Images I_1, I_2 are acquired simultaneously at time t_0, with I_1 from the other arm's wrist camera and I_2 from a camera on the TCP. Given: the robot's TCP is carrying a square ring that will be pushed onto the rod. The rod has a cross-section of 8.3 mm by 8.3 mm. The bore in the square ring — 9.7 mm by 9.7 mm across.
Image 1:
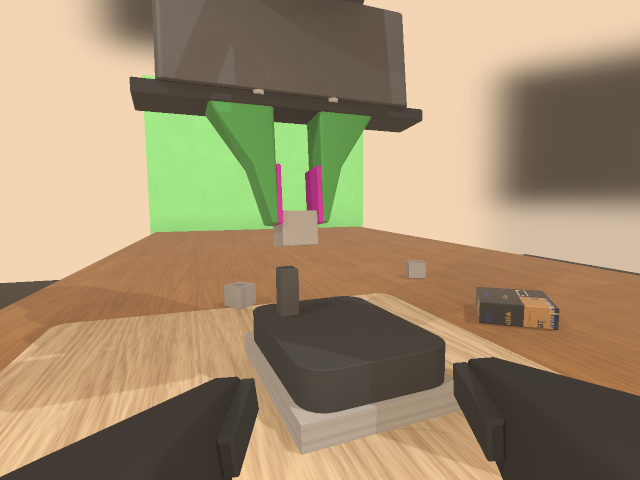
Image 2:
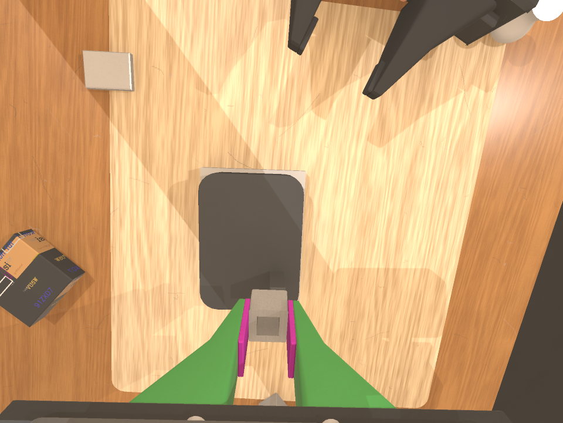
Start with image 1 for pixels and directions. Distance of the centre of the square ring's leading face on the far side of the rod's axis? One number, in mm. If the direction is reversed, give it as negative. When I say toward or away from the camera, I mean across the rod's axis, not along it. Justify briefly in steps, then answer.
Image 1: leading end at [295, 245], rod at [287, 267]
Image 2: leading end at [268, 304], rod at [277, 295]
Let g be the gap along the axis, d the offset away from image 1's camera, and s the offset to the right in image 1
s ≈ 4.2 mm
In image 1 it looks 9.8 mm out along the axis: 0.98 g + 0.17 d = 9.8
In image 2 it looks 3.9 mm out along the axis: 0.45 g + 0.83 d - 0.34 s = 3.9
Solving: g = 9.8 mm, d = 1.1 mm
Final answer: 1.1

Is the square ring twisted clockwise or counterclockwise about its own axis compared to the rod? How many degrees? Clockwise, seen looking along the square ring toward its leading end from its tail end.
Clockwise, 1°

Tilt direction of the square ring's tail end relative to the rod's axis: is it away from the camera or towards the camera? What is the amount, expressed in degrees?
Away, 7°
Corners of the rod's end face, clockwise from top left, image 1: [277, 266], [291, 265], [296, 268], [281, 269]
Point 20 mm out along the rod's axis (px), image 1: [286, 223]
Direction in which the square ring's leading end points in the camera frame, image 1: [0.05, 1.00, -0.02]
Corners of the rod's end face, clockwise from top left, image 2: [270, 289], [284, 289], [283, 301], [270, 301]
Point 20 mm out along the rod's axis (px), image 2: [278, 316]
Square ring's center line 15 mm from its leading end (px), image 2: [268, 326]
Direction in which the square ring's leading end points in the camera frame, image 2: [-0.02, -0.31, 0.95]
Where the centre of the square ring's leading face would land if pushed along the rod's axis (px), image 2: [269, 294]
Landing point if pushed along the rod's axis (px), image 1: [296, 266]
